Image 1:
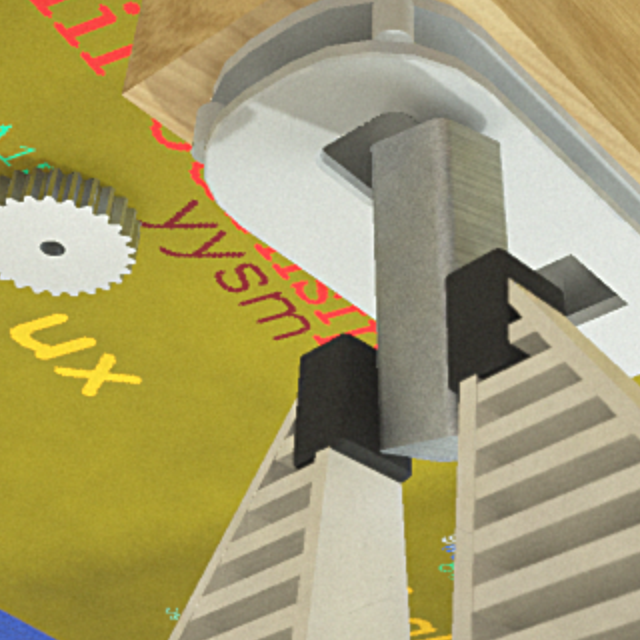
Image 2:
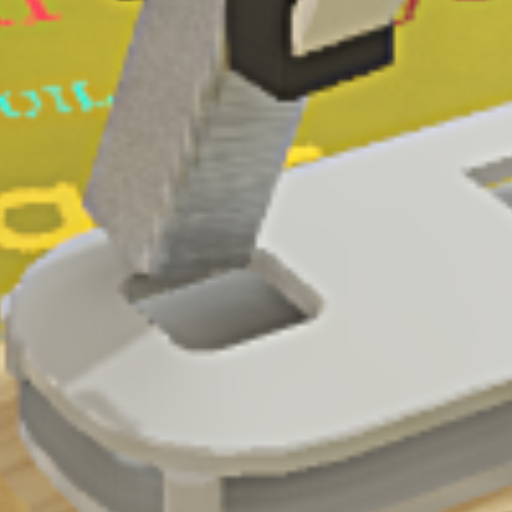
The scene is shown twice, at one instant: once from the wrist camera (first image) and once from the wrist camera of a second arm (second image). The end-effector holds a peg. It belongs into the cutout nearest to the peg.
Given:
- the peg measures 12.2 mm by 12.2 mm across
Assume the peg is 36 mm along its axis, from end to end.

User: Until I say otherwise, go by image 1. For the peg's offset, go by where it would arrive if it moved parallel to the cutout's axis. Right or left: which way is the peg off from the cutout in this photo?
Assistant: It's off to the right.

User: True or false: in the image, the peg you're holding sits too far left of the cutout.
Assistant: False

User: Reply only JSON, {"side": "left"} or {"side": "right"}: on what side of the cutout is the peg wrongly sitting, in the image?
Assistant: {"side": "right"}

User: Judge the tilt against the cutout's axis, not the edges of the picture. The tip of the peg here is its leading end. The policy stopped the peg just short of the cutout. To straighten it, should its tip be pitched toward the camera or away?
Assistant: Its tip should be pitched away from the camera.

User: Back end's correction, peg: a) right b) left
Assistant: b

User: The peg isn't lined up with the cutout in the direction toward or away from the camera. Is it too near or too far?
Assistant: Too near

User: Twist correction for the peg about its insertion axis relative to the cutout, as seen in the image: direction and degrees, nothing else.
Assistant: clockwise 5°
